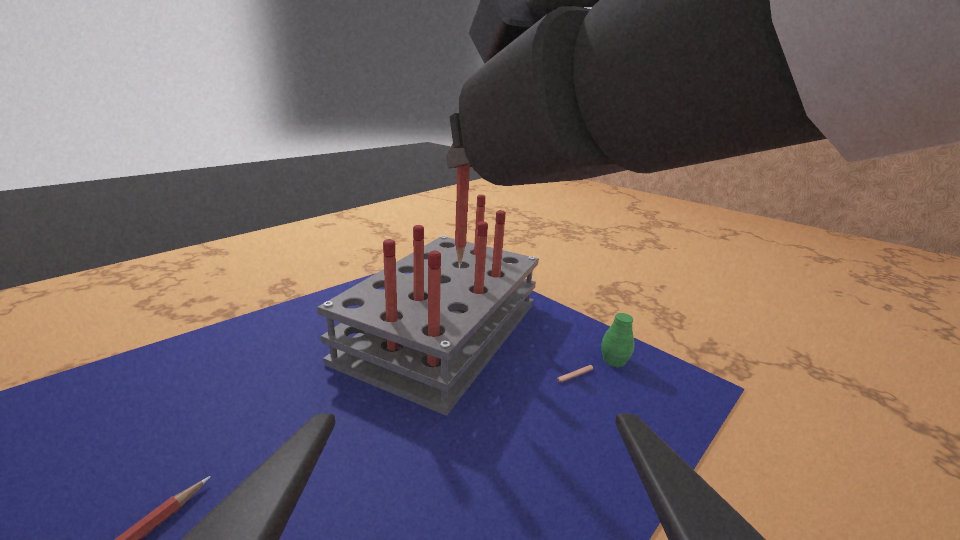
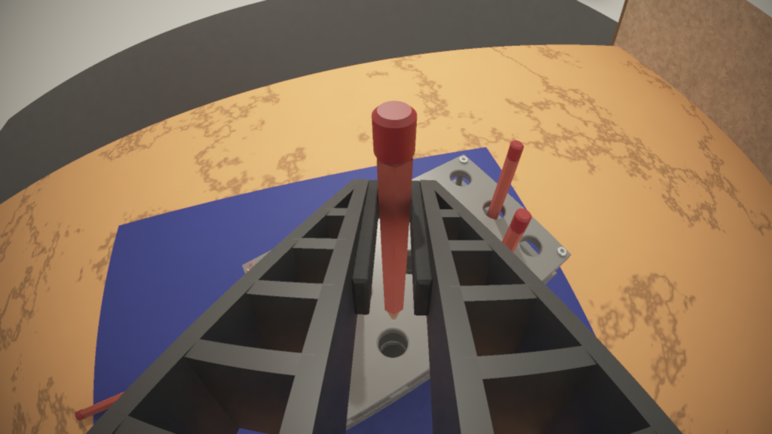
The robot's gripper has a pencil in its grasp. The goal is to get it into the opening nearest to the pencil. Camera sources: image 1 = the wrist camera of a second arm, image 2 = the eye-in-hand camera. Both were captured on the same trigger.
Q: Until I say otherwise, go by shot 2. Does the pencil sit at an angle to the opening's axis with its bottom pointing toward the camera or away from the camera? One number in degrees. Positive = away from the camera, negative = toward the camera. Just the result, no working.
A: 0.0

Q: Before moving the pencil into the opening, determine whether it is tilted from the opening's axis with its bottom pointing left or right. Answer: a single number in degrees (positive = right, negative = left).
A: 0.0

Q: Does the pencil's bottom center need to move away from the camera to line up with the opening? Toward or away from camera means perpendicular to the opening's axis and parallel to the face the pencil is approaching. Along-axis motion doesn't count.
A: no

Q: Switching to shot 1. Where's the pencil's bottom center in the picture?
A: (459, 268)

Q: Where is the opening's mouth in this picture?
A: (458, 307)

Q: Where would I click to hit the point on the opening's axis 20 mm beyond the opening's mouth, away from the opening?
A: (459, 283)

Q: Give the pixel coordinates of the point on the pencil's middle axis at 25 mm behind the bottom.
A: (460, 235)

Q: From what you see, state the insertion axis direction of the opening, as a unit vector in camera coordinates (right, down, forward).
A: [-0.06, 0.90, 0.42]

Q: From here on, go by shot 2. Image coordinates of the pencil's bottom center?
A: (393, 320)

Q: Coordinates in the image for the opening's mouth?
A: (392, 343)

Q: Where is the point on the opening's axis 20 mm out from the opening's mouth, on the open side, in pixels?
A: (392, 331)

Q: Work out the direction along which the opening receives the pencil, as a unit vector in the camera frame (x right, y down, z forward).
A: [0.00, 0.62, 0.79]

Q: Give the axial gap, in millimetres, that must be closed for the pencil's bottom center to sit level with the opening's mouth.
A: 31.4 mm

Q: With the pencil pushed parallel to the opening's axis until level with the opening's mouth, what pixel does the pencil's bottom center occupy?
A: (393, 341)

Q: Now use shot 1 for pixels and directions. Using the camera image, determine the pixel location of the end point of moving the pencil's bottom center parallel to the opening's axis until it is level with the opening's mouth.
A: (457, 306)
